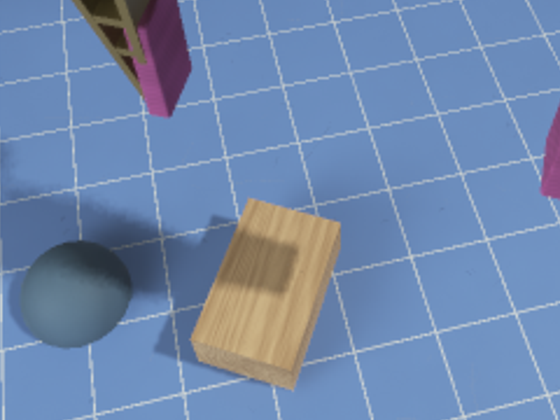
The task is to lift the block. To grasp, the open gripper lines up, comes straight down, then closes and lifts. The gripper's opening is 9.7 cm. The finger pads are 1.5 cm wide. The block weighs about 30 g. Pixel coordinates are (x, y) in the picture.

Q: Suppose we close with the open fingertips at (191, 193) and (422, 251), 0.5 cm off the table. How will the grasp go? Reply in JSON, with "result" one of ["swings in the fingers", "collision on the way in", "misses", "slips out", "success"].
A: {"result": "success"}
